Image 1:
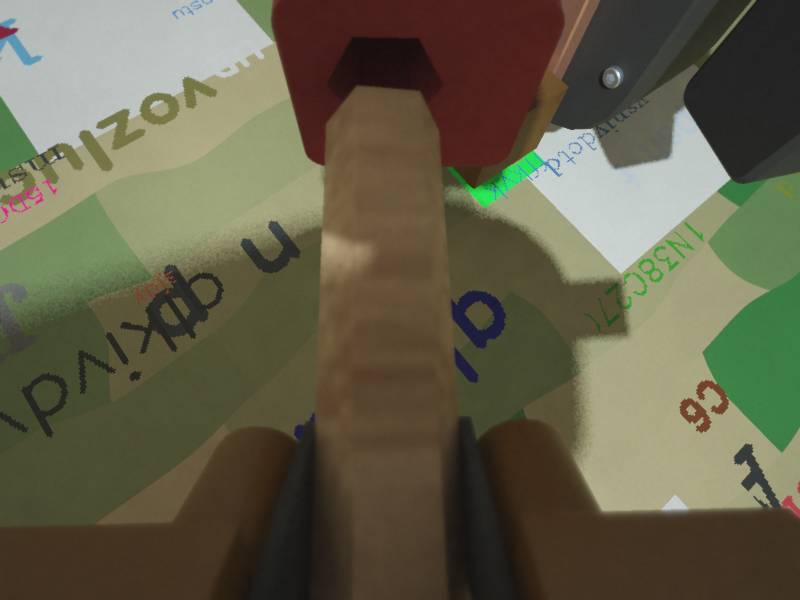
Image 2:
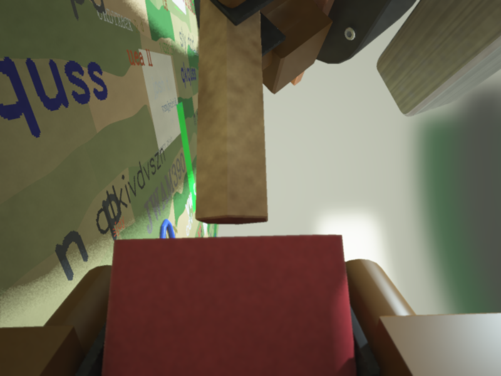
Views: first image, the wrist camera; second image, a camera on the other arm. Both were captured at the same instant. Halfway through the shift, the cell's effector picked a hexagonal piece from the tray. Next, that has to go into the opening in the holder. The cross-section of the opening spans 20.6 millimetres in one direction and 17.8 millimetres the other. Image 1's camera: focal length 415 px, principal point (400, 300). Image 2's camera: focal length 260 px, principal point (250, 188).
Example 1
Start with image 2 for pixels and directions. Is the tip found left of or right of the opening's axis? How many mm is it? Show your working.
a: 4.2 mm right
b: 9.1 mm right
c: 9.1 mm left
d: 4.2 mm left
Tip at (233, 221), opening at (250, 240)
Gap along the axis ≈ 5.1 mm
Pushed straight in, it lands at (234, 241)
Its miss has a component of 16.6 px left
Scale that way ≈ 3.95 px/mm
Offset = 16.6 / 3.95 = 4.2 mm
=> d
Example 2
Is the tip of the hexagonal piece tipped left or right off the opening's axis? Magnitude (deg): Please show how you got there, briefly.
Tip at (233, 221)
50 mm back along its center line: (232, 55)
If it were straight, that would be at (232, 55)
The difference has a component of 0.0 px left
At about 3.32 px/mm, that's 0.0 / 3.32 = 0.0 mm
Its tail end leans asin(0.0 / 50) = 0° that way
=> 0°
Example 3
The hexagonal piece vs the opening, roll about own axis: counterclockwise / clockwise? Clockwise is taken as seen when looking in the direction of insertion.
clockwise
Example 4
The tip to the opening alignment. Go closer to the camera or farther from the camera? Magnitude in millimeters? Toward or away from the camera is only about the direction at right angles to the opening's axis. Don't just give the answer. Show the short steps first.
Image 2: tip at (233, 221), opening at (250, 240)
Image 1: tip at (383, 125), opening at (385, 84)
Let g be the gap along the axis, d the offset away from image 2's camera, and s the offset to the right in image 2
s ≈ -4.2 mm
In image 2 it looks 5.0 mm out along the axis: 1.0 g - 0.03 d = 5.0
In image 1 it looks -0.4 mm across the axis (right is positive): -1.0 d = -0.4
Solving: g = 5.0 mm, d = 0.4 mm
=> closer, 0.4 mm
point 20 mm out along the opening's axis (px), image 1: (387, 182)
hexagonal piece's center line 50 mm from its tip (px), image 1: (388, 413)
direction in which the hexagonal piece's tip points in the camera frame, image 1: [-0.03, -0.94, 0.33]
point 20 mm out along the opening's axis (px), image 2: (248, 165)
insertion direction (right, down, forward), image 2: [0.02, 0.97, -0.23]
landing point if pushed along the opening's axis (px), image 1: (383, 103)
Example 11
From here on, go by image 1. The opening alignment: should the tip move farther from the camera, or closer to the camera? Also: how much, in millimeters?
closer, 4.2 mm
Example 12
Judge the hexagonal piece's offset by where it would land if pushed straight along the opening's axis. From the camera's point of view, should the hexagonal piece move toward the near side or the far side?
Toward the near side.
